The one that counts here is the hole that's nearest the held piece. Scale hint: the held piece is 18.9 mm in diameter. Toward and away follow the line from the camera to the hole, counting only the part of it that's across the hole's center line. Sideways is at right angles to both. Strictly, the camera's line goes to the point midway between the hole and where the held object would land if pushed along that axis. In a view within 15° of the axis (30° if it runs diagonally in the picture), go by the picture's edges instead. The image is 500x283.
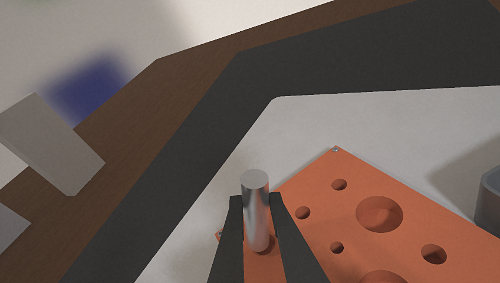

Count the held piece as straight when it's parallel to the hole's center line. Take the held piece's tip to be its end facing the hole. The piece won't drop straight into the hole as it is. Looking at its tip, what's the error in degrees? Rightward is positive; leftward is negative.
-17°

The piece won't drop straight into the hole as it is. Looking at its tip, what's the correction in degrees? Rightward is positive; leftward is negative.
+17°

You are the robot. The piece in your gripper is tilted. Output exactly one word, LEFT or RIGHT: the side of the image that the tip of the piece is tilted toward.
LEFT

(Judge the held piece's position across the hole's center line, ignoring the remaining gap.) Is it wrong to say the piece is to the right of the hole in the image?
Yes

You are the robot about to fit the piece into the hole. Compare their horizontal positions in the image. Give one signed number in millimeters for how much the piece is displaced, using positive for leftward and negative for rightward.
+3 mm

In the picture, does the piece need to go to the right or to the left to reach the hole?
It needs to go to the right.

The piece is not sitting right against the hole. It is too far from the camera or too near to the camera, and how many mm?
Too near to the camera, by 3 mm.

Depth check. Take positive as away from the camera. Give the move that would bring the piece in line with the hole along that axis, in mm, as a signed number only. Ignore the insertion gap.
+3

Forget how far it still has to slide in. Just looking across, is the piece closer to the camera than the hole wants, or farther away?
closer
